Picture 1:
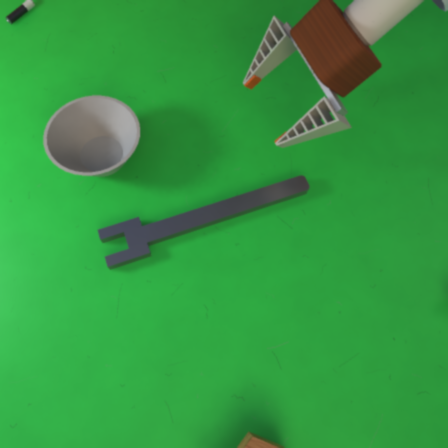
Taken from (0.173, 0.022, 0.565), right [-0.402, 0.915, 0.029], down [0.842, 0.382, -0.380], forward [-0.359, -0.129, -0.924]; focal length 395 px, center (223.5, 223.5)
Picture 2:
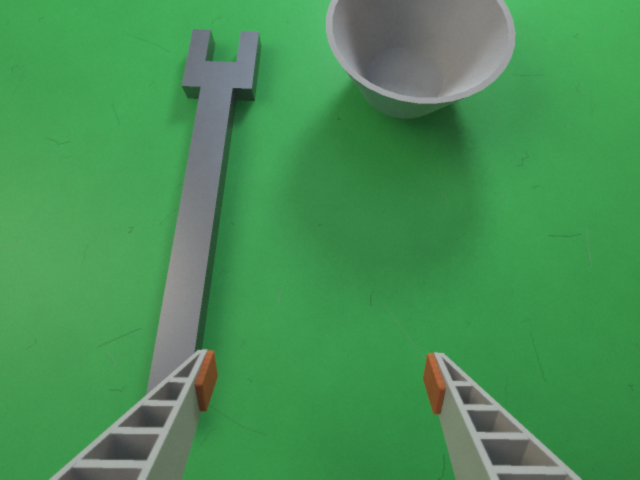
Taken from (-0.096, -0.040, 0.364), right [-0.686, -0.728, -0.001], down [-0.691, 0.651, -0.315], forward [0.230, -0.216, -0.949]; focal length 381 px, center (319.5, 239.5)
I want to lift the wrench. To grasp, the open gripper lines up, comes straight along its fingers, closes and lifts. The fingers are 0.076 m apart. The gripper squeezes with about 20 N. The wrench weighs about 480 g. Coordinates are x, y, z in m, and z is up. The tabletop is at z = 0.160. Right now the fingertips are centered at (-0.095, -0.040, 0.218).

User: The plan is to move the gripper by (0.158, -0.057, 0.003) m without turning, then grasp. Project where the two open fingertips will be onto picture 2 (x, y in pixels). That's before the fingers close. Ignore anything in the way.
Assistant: (104, 29) and (260, 31)

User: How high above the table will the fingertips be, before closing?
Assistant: 0.060 m

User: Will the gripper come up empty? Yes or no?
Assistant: Yes

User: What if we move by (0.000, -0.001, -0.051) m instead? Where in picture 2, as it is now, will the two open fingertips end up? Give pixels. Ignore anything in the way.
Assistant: (244, 362) and (398, 364)

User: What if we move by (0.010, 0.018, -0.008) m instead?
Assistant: (168, 378) and (367, 380)
